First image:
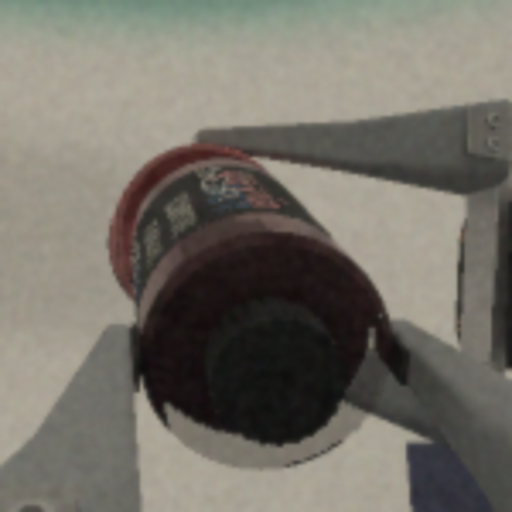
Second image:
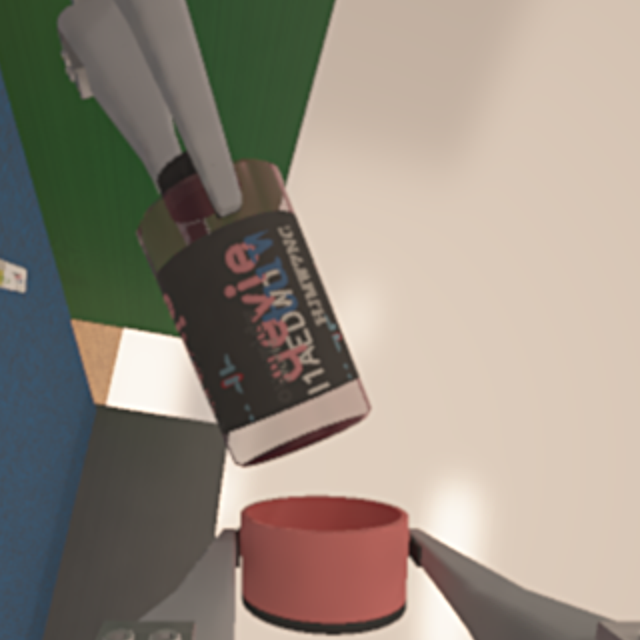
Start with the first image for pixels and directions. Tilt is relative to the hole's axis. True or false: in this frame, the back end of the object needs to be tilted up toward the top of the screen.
True

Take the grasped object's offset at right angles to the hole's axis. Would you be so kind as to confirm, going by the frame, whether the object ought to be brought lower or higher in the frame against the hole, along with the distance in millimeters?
Higher, 6.6 mm

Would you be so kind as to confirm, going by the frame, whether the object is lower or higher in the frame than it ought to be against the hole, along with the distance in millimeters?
Lower, 6.6 mm

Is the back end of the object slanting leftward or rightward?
It slants leftward.

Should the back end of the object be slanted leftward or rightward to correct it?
It should be slanted rightward.

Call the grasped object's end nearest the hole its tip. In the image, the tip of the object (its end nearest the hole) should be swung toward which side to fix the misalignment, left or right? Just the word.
left
